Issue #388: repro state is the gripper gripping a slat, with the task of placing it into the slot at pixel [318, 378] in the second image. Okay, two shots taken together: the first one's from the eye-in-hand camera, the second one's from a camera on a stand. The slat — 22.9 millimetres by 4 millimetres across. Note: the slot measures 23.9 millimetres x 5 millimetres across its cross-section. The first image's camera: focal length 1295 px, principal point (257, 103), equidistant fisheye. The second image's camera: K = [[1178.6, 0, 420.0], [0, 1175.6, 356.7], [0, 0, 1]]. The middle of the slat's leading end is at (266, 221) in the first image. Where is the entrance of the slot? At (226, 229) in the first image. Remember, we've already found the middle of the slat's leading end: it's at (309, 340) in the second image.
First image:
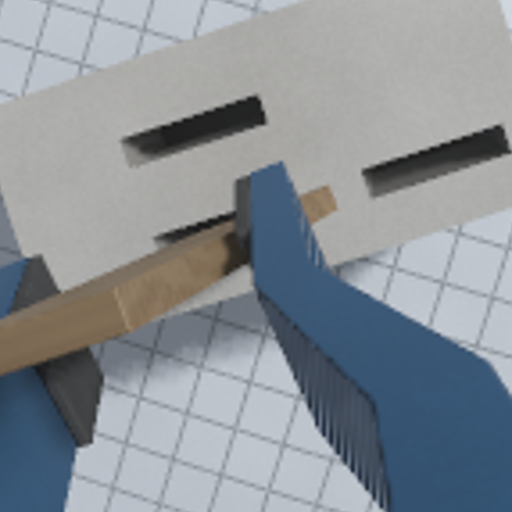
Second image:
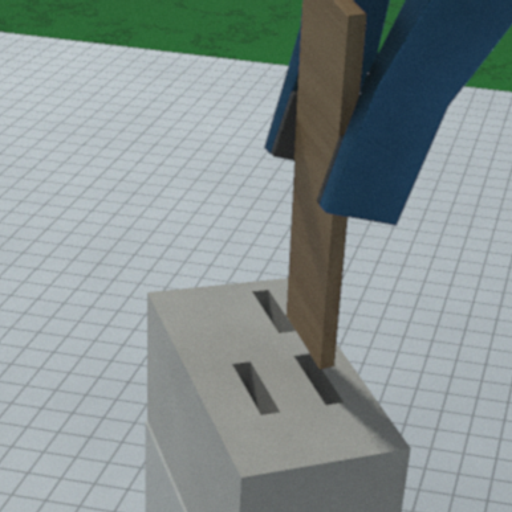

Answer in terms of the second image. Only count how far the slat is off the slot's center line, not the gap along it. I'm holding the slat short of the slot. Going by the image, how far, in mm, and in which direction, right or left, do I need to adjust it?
3.0 mm, right
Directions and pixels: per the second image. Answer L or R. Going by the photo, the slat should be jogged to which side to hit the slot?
R
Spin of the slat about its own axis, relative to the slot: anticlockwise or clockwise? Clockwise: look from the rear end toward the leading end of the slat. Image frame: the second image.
anticlockwise
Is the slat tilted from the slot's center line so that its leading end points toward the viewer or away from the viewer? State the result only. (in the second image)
away
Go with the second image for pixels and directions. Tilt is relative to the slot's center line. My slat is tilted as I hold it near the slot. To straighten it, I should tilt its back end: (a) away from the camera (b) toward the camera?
a
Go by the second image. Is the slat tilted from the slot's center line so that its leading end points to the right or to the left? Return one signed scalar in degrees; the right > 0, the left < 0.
0.6
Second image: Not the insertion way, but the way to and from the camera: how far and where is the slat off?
6.9 mm too far from the camera
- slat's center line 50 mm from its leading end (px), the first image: (167, 271)
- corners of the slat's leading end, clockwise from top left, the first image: (196, 233), (329, 184), (338, 208), (205, 257)
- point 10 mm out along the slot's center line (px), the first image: (218, 239)
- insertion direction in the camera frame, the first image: [0.09, -0.05, 0.99]
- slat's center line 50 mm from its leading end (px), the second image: (321, 175)
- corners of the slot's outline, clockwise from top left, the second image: (293, 355), (311, 353), (344, 402), (325, 405)
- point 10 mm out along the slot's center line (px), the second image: (321, 345)
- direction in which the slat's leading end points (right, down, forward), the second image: [-0.11, 0.75, 0.65]
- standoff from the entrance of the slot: 6.9 mm
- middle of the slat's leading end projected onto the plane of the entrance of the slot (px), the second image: (307, 363)
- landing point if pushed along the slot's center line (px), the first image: (269, 215)
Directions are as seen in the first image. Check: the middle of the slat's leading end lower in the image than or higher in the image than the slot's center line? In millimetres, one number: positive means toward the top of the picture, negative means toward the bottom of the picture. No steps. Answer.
2.4
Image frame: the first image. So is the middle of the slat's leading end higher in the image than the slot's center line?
yes
